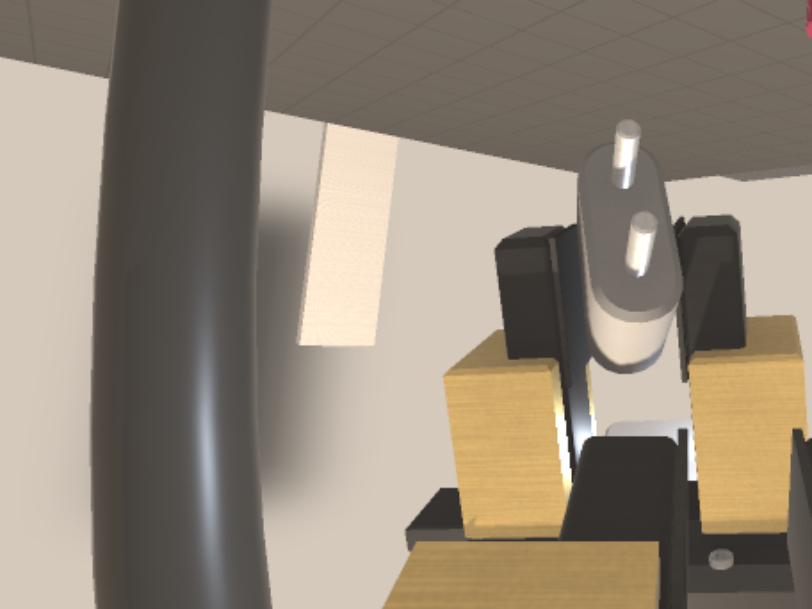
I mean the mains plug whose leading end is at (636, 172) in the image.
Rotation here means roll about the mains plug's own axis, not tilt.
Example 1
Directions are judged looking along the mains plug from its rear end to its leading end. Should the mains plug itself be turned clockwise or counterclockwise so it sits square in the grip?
Counterclockwise

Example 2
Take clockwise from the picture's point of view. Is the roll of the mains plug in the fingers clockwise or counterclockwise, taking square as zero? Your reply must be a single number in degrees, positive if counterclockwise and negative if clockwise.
10

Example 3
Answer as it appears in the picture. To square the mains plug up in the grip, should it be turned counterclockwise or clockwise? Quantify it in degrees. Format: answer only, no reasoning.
10° clockwise
